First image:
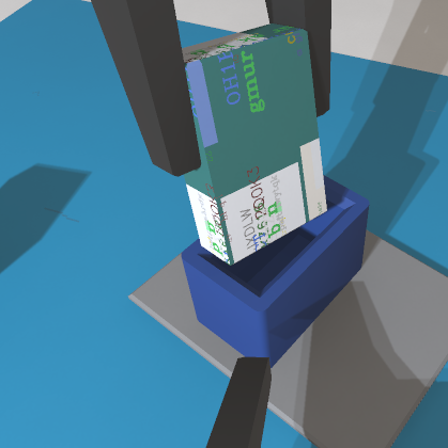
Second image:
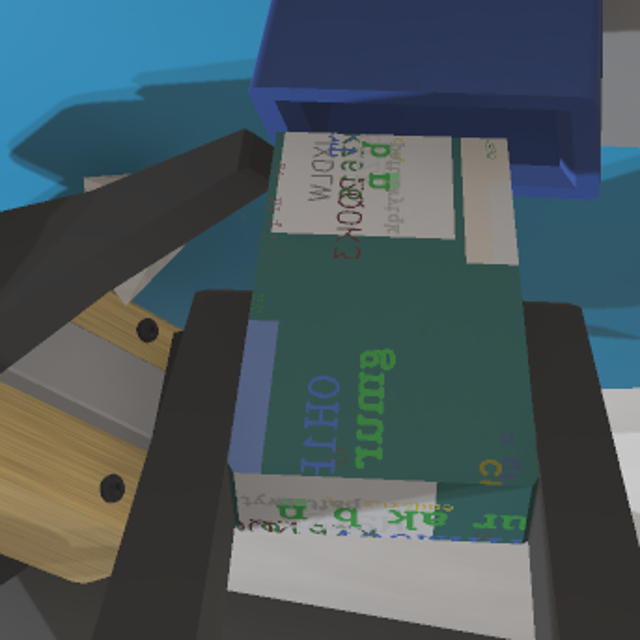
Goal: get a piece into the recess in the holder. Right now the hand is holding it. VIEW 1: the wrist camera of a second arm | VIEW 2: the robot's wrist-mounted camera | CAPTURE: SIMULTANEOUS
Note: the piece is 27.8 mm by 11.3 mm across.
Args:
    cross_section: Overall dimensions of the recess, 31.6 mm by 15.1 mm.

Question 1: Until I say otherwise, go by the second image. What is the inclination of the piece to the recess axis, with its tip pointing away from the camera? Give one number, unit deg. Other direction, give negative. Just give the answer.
17

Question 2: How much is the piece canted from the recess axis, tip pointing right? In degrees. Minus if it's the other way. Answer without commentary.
-5

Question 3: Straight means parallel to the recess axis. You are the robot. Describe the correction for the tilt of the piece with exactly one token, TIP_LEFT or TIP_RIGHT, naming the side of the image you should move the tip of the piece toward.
TIP_RIGHT

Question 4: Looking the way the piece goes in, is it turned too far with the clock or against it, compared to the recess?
With it

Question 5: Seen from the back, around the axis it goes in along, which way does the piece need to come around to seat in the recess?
Counterclockwise
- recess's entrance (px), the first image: [280, 227]
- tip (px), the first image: [266, 229]
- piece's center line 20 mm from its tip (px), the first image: [253, 151]
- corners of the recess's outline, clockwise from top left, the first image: [209, 252], [297, 177], [344, 204], [259, 286]
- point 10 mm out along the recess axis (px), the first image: [278, 198]
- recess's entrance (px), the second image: [428, 145]
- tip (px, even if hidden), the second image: [390, 164]
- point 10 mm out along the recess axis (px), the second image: [419, 219]
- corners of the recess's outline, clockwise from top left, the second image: [293, 109], [554, 118], [559, 180], [319, 168]
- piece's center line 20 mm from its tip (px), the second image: [386, 297]
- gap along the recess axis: 3.0 mm
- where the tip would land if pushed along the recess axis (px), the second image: [393, 143]
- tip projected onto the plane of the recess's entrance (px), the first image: [267, 238]

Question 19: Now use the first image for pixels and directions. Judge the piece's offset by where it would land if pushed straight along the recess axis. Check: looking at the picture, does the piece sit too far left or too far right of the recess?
Too far left

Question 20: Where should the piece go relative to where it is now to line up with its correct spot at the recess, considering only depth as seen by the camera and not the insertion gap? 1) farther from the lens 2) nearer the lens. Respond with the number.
1

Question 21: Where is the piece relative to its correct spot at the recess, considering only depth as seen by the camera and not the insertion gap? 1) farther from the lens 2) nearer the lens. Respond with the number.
2
